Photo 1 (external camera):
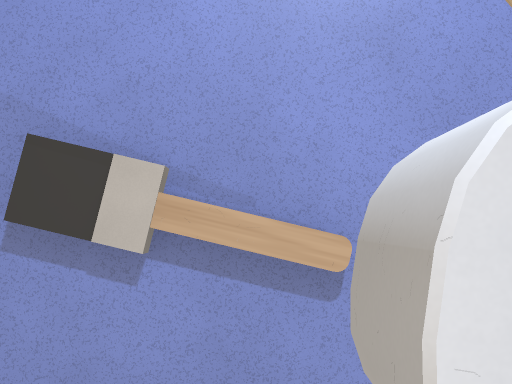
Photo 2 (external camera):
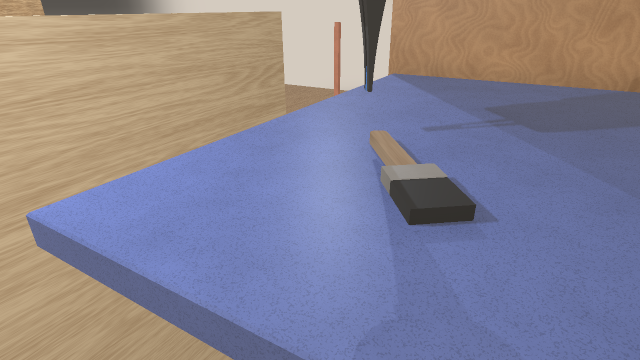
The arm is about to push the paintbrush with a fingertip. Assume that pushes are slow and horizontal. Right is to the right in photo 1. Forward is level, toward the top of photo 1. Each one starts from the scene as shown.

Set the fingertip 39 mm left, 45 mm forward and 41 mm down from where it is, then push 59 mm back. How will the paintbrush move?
It slides, and turns clockwise by about 15° (seen from above).

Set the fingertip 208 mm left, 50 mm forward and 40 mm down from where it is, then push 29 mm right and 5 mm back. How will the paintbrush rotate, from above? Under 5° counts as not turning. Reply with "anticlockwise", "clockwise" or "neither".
neither

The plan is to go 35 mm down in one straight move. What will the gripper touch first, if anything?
Nothing

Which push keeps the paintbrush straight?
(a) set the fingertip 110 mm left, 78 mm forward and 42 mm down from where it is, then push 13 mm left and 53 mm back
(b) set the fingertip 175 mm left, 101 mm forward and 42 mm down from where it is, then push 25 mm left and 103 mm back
(a)

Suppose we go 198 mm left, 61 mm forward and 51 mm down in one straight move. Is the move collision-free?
No

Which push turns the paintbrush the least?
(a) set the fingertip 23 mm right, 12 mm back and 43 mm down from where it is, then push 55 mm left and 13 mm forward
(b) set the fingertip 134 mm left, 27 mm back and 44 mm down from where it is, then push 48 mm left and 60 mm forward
(a)

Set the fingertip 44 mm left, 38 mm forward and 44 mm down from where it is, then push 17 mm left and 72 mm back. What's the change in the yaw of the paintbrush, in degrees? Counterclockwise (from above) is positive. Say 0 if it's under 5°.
-29

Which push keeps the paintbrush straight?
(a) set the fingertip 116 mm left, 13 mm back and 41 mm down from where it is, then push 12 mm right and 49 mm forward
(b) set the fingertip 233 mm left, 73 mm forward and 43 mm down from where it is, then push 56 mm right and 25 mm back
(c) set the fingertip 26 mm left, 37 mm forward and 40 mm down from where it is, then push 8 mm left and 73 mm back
(b)

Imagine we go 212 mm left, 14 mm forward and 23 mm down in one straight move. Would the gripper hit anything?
No

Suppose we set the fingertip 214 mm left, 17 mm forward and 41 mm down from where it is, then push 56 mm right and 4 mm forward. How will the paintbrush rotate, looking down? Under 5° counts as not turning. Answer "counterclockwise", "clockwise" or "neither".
neither

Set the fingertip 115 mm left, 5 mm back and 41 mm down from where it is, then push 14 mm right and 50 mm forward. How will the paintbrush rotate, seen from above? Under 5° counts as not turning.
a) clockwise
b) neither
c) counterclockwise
c

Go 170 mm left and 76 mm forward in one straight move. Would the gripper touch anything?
No.

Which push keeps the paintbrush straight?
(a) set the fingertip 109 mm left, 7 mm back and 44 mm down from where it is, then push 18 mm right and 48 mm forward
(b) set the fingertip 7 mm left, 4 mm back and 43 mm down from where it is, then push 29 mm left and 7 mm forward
(b)
